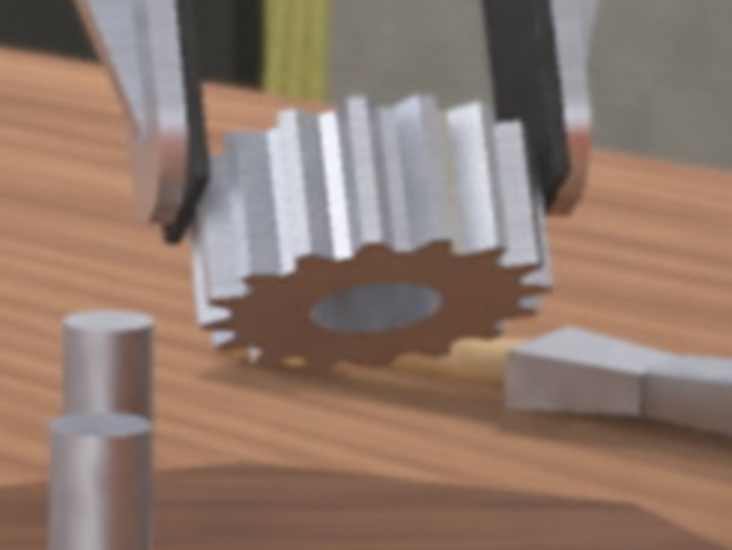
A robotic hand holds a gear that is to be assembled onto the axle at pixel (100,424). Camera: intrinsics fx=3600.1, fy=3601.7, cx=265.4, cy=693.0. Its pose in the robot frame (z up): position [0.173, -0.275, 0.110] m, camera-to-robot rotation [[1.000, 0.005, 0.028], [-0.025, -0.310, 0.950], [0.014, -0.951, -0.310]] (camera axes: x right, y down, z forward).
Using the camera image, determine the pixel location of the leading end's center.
(376, 308)
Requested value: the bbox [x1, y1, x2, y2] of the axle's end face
[49, 412, 151, 437]
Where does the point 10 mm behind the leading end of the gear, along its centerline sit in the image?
(364, 211)
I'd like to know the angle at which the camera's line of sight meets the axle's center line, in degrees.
76.2°
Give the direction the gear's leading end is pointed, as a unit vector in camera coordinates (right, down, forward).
[0.10, 0.96, -0.25]
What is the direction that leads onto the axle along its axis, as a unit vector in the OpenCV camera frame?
[-0.01, 0.95, 0.31]
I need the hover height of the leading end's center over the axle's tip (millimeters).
10.0 mm
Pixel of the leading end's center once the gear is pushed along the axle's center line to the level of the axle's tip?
(373, 409)
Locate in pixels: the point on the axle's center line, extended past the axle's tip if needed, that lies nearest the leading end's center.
(100, 321)
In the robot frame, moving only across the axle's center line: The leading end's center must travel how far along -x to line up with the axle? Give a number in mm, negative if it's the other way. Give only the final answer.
26.4
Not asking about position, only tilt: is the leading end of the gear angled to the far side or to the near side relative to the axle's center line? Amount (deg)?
near side, 32.9°
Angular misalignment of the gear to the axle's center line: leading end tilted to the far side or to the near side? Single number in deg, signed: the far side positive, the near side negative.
-32.9
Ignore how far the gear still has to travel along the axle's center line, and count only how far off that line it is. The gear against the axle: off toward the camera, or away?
away
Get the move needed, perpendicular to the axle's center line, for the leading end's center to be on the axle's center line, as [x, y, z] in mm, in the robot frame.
[-26.4, -7.1, 0.0]
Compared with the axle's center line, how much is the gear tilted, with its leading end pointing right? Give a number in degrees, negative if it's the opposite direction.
6.2
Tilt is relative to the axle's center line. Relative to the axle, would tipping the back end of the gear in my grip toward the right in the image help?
Yes
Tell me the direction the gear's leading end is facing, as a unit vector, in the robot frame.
[0.10, -0.54, -0.83]
